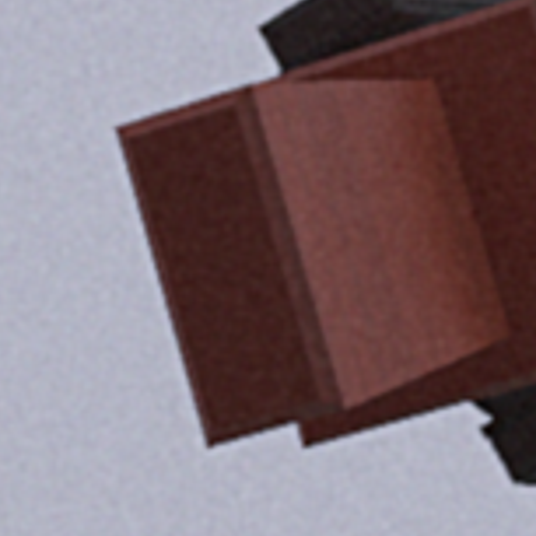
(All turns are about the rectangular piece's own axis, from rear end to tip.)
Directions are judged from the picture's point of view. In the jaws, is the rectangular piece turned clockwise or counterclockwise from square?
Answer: Clockwise
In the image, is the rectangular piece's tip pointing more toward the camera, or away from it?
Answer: Toward
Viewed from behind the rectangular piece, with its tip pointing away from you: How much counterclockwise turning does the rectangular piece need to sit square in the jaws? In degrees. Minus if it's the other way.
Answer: -13
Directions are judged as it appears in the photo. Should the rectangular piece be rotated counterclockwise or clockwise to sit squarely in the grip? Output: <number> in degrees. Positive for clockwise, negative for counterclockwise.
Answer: -13
